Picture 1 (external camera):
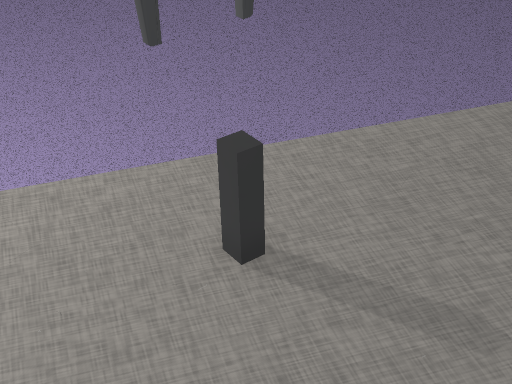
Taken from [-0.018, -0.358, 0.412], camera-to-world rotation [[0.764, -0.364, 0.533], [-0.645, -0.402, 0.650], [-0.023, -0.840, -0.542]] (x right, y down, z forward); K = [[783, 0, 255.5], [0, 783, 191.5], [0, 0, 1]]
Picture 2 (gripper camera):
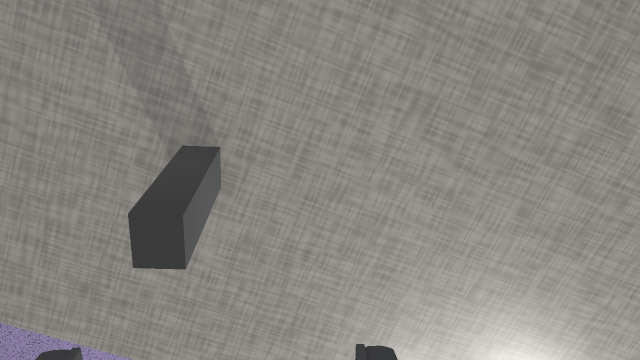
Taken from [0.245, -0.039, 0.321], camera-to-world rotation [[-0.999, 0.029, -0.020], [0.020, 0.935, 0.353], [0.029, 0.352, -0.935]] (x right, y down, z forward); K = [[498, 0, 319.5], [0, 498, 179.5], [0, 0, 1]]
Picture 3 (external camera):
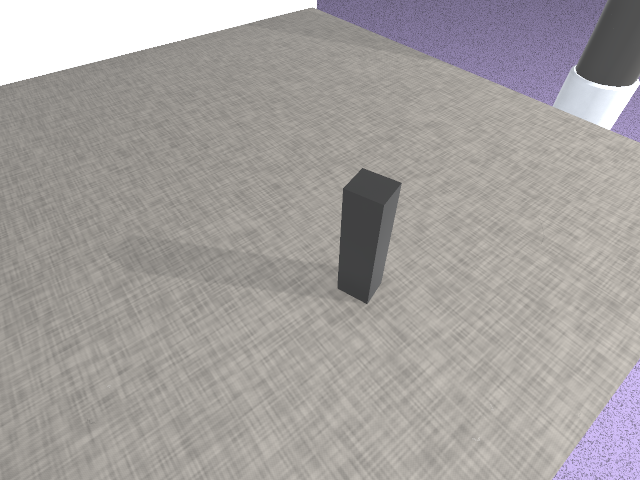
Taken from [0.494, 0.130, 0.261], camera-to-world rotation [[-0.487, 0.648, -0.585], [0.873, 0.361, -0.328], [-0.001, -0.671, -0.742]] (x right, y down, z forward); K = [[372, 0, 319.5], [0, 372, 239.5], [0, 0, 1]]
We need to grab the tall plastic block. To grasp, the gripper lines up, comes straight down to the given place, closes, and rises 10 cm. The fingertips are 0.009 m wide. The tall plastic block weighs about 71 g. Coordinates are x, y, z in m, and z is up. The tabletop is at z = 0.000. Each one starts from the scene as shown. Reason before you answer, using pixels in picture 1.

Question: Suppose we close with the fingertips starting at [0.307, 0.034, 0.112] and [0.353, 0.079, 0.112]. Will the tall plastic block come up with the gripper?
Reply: Open fingertips: [258, 160] and [266, 120]
Their height above the table: 0.112 m
Way in: clear.
Between the pads: nothing. They close 0.002 m short of it.
Answer: No

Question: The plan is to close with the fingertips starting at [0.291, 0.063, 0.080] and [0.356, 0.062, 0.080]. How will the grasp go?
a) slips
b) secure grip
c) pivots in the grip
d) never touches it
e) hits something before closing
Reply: Open fingertips: [220, 188] and [282, 160]
Their height above the table: 0.080 m
Way in: clear.
The fingers overlap it by 0.030 m from their tips.
Width at the pads: 0.026 m
Once gripped, the pads press on it head-on.
Weight: about 71 g
Center of mass: [241, 198], 0.007 m horizontally from the middle of where it's gripped
The pads can hold that.
Answer: b
